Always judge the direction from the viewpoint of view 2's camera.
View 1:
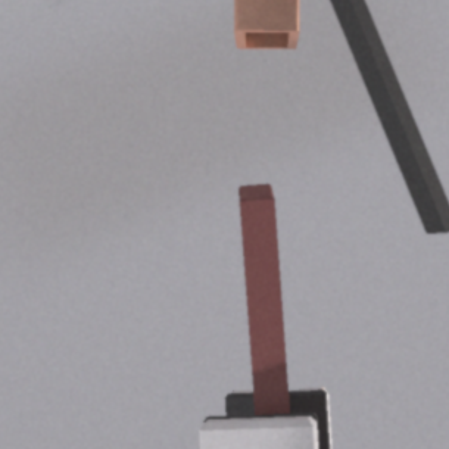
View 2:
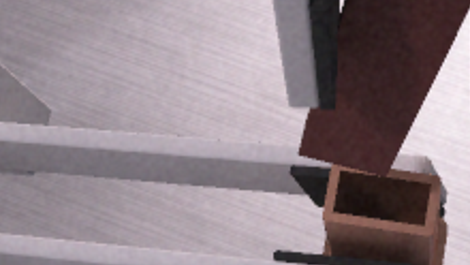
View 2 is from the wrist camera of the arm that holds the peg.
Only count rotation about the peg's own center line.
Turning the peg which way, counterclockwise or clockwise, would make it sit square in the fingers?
counterclockwise
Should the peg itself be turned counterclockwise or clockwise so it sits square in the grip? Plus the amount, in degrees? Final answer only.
counterclockwise, 10°
